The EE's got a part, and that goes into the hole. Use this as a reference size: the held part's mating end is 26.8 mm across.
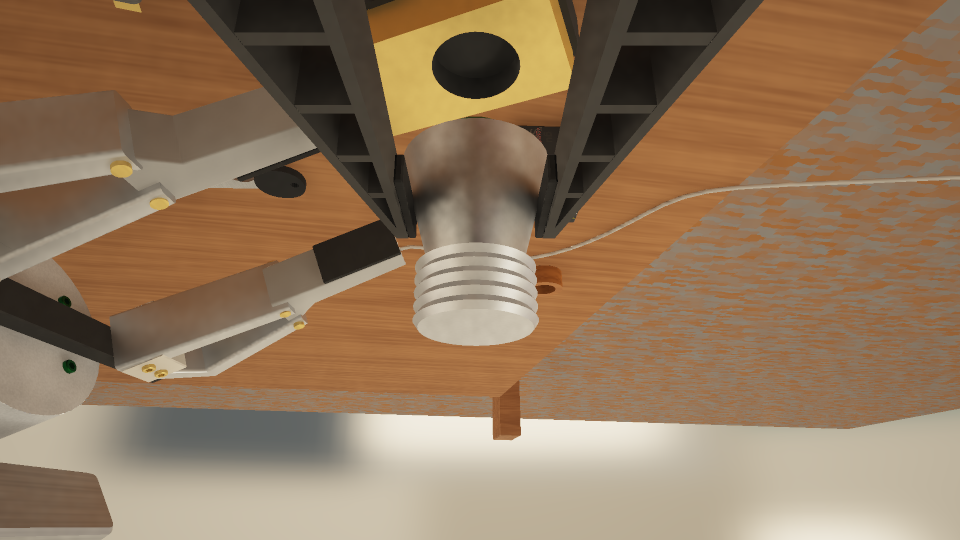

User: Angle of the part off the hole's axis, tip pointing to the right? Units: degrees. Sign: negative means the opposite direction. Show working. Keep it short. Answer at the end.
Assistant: Tip at [475, 140]
50 mm back along its center line: [475, 303]
If it were straight, that would be at [475, 303]
The difference has a component of 0.0 px to the left
At about 4.01 px/mm, that's 0.0 / 4.01 = 0.0 mm
Its tail end leans asin(0.0 / 50) = 0° that way
Answer: 0
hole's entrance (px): [476, 67]
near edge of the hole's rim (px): [476, 31]
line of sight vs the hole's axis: 45°
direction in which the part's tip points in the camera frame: [0.00, -0.92, 0.40]
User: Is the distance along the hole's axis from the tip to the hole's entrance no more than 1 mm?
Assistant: no
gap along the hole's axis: 27.4 mm
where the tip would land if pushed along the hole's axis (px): [475, 67]
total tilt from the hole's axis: 0°
